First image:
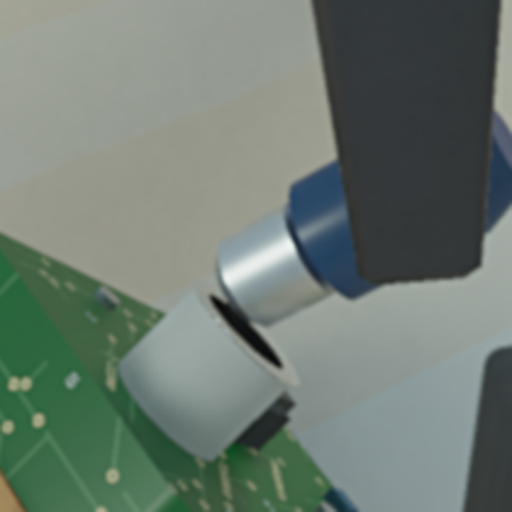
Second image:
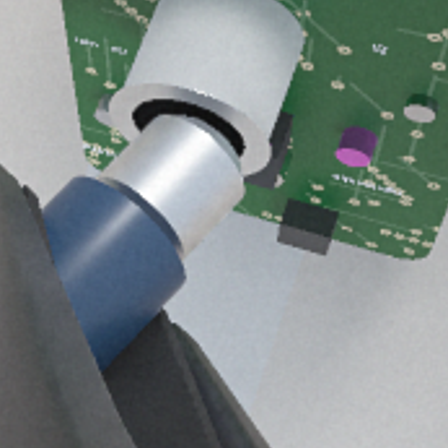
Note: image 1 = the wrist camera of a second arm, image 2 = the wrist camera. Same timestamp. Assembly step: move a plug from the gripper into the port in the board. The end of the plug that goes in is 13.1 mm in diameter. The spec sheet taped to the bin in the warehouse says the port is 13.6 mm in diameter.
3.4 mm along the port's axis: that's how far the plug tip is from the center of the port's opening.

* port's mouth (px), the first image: (246, 331)
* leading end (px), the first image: (235, 287)
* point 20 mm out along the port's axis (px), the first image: (353, 223)
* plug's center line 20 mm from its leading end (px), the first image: (366, 219)
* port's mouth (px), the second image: (188, 131)
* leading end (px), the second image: (208, 148)
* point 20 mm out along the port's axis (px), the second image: (129, 283)
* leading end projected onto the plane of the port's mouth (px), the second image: (218, 122)
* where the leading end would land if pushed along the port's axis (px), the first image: (217, 306)
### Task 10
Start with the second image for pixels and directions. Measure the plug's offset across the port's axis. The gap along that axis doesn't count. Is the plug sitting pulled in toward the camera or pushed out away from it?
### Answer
Pulled in toward the camera, 5 mm.
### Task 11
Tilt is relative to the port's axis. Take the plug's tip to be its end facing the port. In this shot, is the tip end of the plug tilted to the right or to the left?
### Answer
It's tilted to the right.
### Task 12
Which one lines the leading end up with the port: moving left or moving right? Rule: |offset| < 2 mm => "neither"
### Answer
left
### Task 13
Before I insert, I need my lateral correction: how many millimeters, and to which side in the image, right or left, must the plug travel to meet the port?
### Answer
3 mm, left
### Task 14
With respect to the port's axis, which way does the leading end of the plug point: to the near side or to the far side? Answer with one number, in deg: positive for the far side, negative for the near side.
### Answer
0
